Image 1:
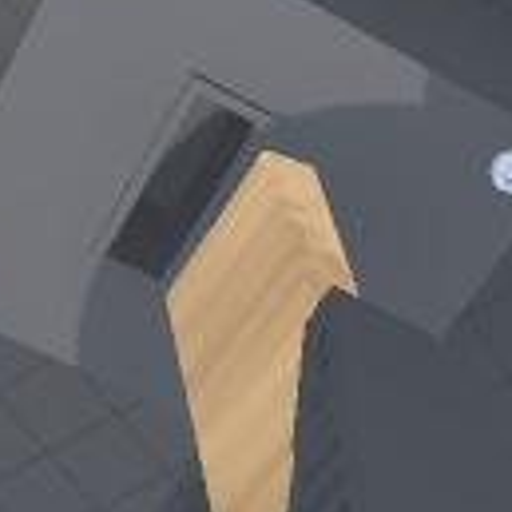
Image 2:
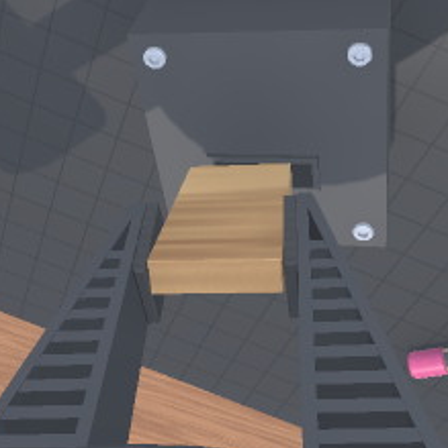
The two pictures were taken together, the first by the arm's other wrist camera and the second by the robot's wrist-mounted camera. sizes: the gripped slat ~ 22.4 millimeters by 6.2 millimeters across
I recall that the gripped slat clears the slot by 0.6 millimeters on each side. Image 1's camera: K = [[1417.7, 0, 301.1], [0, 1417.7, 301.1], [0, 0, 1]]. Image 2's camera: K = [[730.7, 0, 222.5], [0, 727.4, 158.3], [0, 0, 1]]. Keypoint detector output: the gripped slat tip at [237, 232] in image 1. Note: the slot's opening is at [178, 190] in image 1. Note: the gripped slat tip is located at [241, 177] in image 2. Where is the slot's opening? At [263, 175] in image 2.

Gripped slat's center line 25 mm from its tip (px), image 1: [284, 400]
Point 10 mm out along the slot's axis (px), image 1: [172, 231]
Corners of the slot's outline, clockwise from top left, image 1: [198, 93], [256, 123], [160, 281], [104, 254]
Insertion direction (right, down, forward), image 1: [0.00, -0.51, 0.86]
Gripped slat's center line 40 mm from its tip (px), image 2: [219, 260]
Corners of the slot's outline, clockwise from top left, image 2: [213, 162], [311, 164], [313, 188], [217, 185]
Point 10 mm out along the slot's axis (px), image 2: [256, 202]
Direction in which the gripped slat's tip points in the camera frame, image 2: [0.12, -0.33, 0.94]
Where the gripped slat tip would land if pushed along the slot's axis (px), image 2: [247, 153]
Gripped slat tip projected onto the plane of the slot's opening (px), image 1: [239, 195]

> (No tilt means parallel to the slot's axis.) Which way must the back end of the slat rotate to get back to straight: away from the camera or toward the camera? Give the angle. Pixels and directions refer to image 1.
Toward the camera, 12.9°

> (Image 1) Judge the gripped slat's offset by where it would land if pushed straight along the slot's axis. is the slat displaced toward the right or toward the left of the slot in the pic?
toward the right

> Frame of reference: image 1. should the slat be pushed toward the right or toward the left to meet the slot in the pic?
toward the left

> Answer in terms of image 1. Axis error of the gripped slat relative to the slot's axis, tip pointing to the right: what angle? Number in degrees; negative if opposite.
-14.0

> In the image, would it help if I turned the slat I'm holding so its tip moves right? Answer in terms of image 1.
Yes
